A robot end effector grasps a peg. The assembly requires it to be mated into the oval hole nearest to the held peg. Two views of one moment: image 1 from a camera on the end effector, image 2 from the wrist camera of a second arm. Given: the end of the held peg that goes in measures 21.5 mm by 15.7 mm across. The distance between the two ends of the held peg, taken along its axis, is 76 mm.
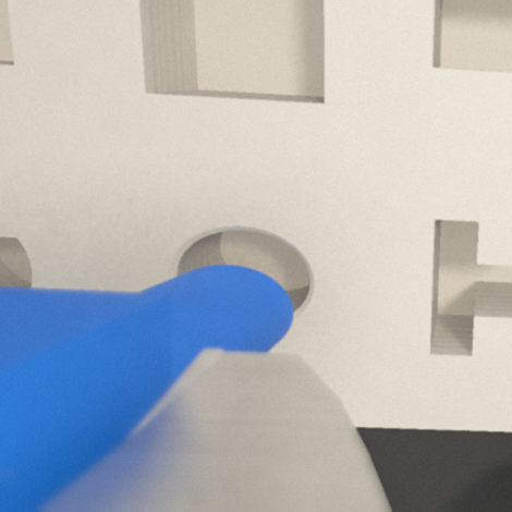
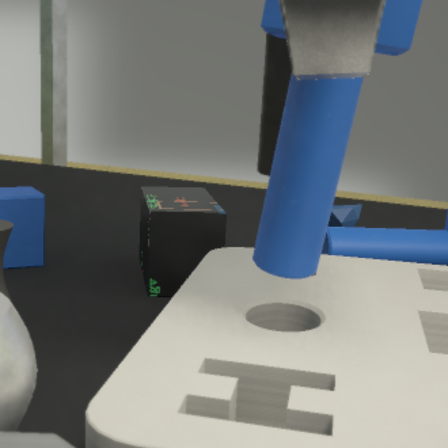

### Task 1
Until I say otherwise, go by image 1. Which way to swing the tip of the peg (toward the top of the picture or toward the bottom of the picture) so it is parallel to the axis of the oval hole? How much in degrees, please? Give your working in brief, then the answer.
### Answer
Tip at (229,310)
50 mm back along its center line: (15,443)
If it were straight, that would be at (19,509)
The difference has a component of 64.4 px toward the top of the picture
At about 9.95 px/mm, that's 64.4 / 9.95 = 6.5 mm
Its rear end leans asin(6.5 / 50) = 7° that way, so its tip points toward the bottom of the picture
=> up, 7°
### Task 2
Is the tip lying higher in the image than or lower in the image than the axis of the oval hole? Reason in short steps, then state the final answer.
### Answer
Tip at (229,310), oval hole at (242,280)
Gap along the axis ≈ 13.0 mm
Pushed straight in, it lands at (256,284)
Its miss has a component of 4.5 px toward the bottom of the picture
Scale that way ≈ 5.15 px/mm
Offset = 4.5 / 5.15 = 0.9 mm
=> lower
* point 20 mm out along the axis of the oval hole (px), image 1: (195,321)
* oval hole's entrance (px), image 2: (283,313)
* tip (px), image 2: (283,266)
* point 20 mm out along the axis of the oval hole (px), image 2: (290,236)
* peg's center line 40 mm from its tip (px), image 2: (321,100)
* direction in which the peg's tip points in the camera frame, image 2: [-0.15, 0.94, 0.31]
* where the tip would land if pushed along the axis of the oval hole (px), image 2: (279,316)
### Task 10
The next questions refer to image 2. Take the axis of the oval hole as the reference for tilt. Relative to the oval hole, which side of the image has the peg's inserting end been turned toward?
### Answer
Left
